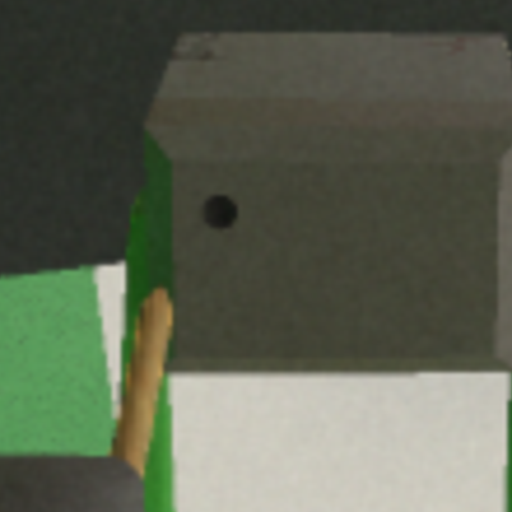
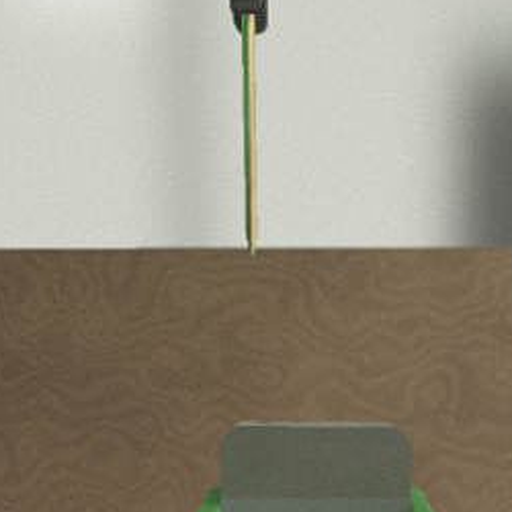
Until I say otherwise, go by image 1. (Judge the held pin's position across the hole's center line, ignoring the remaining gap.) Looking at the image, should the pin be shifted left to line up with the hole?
No

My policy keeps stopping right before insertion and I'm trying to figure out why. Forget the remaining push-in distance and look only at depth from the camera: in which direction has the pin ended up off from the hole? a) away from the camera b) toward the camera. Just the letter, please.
b

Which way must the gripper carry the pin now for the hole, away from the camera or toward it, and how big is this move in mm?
Away from the camera, 2.4 mm.

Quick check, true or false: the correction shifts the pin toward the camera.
False

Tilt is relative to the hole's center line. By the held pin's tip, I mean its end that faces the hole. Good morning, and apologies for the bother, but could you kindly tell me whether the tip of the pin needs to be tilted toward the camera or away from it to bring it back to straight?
Away

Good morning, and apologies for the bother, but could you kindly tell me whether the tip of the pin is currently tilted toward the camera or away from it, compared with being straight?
Toward
